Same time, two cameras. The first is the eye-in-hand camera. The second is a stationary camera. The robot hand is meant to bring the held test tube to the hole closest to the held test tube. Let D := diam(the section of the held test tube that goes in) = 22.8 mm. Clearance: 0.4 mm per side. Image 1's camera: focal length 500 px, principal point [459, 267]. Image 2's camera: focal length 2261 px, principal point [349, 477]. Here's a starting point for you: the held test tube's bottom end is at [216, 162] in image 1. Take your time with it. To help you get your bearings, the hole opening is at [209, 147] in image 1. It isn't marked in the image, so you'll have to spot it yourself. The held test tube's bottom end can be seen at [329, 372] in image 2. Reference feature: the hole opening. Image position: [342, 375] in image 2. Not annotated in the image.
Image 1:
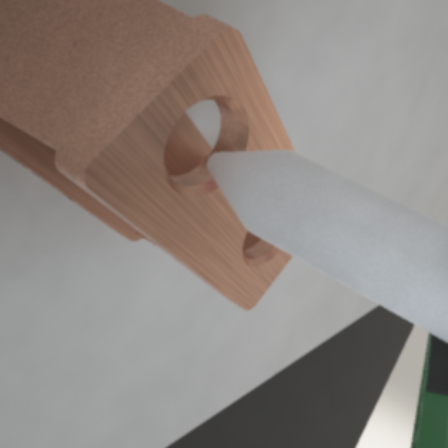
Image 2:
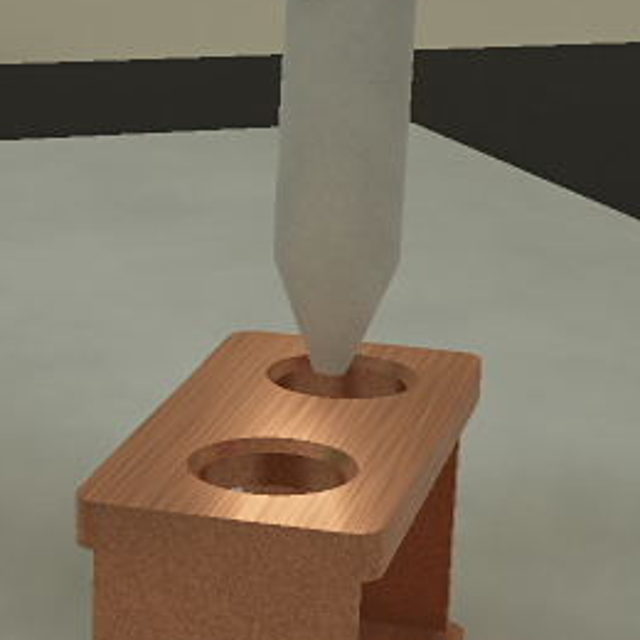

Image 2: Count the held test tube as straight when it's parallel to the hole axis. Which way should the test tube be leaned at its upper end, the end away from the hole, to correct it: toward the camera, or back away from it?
Toward the camera
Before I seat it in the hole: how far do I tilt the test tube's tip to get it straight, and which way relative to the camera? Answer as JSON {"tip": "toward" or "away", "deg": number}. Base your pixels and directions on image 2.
{"tip": "away", "deg": 8}
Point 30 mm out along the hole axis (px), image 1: [307, 201]
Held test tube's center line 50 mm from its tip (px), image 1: [371, 243]
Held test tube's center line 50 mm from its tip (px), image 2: [345, 90]
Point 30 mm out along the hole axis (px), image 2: [349, 213]
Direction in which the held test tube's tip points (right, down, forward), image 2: [-0.06, 0.98, 0.20]
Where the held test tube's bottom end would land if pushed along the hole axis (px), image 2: [329, 380]
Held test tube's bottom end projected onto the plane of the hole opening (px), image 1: [211, 160]
